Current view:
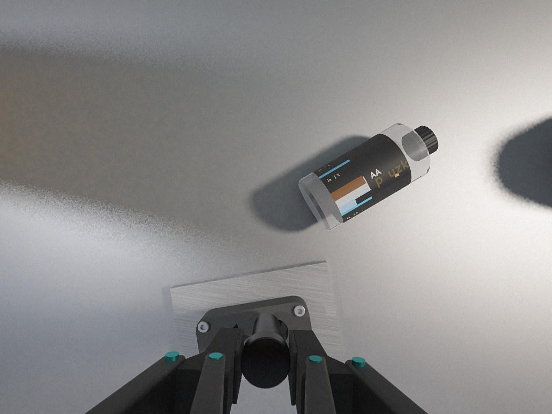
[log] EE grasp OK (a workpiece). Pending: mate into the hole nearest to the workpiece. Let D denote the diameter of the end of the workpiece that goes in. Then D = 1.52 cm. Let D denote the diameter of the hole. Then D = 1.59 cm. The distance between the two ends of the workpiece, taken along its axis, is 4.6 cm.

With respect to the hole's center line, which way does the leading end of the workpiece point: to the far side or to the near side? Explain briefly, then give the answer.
If it were straight, the workpiece would be seen about 20° from end-on
It's seen about 18° from end-on
Its rear end leans 20 - 18 = 2° to the near side, so its leading end points to the far side
=> far side

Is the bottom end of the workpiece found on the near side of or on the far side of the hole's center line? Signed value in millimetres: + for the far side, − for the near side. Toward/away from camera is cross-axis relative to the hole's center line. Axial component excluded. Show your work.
Leading end at (266, 325), hole at (275, 332)
Gap along the axis ≈ 8.3 mm
Pushed straight in, it lands at (267, 320)
Its miss has a component of 10.4 px to the near side
Scale that way ≈ 1.66 px/mm
Offset = 10.4 / 1.66 = 6.3 mm
=> -6.3

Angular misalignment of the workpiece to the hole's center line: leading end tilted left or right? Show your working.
Leading end at (266, 325)
30 mm back along its center line: (266, 347)
If it were straight, that would be at (263, 348)
The difference has a component of 2.2 px right
At about 2.08 px/mm, that's 2.2 / 2.08 = 1.1 mm
Its rear end leans asin(1.1 / 30) = 2° that way, so its leading end points left
=> left

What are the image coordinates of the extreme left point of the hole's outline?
(262, 330)

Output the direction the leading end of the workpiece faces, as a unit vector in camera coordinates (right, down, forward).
[-0.02, 0.06, 1.00]
